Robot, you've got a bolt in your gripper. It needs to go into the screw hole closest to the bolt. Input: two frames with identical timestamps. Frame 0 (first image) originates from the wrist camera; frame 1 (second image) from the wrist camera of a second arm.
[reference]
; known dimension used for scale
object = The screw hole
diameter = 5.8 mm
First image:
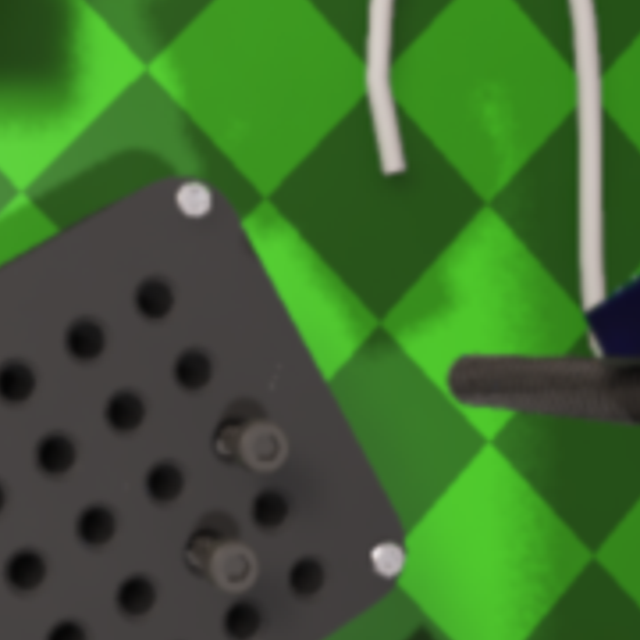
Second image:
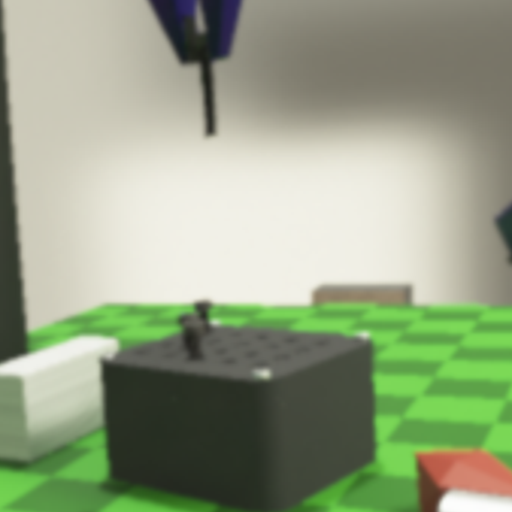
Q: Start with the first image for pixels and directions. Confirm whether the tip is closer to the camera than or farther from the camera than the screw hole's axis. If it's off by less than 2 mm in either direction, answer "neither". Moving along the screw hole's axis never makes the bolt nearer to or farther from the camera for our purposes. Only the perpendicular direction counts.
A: neither

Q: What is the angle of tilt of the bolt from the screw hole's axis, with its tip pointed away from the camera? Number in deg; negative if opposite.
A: 0
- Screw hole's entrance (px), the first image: (196, 371)
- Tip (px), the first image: (468, 379)
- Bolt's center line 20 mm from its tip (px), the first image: (616, 390)
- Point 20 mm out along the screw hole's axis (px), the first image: (243, 373)
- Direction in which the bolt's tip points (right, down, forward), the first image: [-0.22, -0.01, 0.97]
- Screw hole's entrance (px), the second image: (225, 361)
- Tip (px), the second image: (210, 136)
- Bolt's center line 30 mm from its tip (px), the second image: (204, 42)
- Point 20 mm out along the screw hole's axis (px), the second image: (222, 302)
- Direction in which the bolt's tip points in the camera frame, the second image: [0.08, 0.99, 0.14]
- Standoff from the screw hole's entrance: 74.8 mm
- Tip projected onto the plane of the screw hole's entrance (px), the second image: (223, 361)
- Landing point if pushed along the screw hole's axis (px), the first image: (201, 368)
